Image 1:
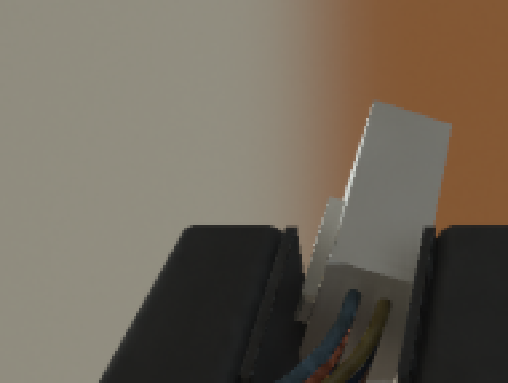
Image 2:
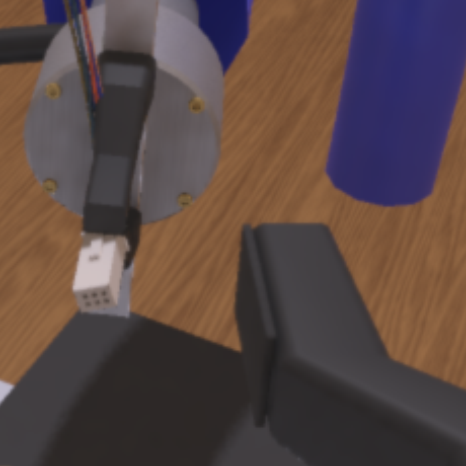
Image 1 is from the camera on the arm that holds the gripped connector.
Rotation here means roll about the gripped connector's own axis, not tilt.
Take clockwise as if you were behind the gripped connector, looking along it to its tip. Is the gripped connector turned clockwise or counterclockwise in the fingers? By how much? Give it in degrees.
Clockwise, 20°
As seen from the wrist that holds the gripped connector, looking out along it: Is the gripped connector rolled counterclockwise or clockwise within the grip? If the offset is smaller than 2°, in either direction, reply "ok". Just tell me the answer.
Clockwise
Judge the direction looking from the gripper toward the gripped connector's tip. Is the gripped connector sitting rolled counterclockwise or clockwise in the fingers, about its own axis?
Clockwise
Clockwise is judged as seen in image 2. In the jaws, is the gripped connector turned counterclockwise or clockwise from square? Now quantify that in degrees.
Counterclockwise, 20°
